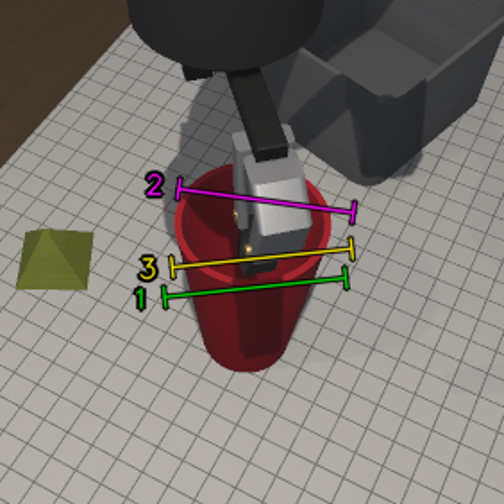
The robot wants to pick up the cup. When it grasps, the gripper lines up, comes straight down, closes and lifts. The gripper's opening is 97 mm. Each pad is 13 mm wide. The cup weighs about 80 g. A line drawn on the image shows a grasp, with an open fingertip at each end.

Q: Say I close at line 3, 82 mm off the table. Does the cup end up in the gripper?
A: Yes.
